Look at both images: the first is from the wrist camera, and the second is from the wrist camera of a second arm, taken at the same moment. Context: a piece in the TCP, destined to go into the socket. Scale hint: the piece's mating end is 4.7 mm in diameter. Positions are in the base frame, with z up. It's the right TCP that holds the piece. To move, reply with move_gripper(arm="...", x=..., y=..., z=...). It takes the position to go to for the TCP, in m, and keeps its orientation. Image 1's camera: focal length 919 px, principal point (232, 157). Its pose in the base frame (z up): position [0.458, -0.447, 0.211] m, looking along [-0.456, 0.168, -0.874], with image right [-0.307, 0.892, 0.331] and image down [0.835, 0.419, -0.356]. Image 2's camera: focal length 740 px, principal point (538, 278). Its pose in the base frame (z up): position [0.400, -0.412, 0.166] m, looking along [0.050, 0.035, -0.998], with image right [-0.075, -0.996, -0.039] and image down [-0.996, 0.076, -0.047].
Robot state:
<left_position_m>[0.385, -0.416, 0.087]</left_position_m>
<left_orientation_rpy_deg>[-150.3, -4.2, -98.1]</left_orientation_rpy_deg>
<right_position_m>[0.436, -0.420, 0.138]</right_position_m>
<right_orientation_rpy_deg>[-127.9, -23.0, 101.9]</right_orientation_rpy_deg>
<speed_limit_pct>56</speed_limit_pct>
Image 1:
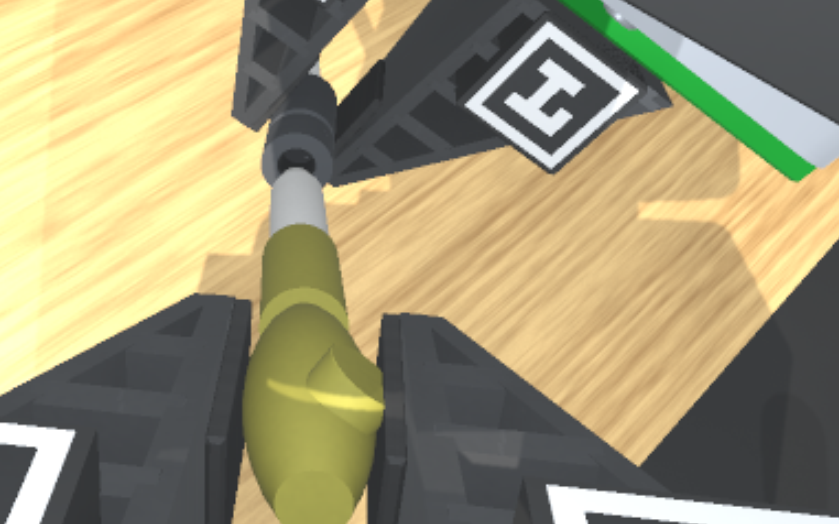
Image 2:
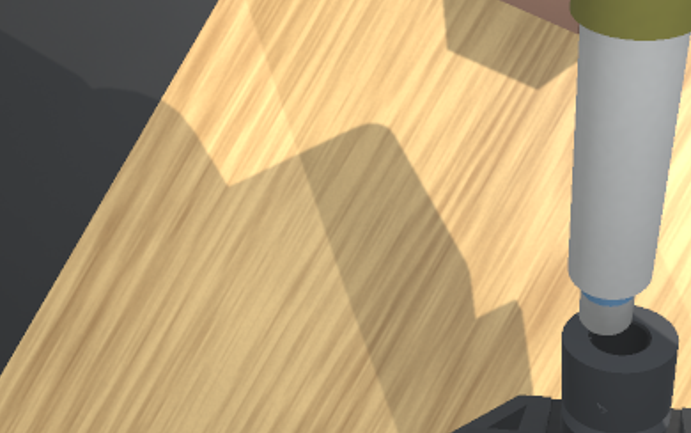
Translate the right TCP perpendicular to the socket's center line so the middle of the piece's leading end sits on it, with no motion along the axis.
move_gripper(arm="right", x=0.435, y=-0.421, z=0.140)

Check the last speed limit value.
56%

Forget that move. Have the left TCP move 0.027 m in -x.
move_gripper(arm="left", x=0.358, y=-0.416, z=0.087)
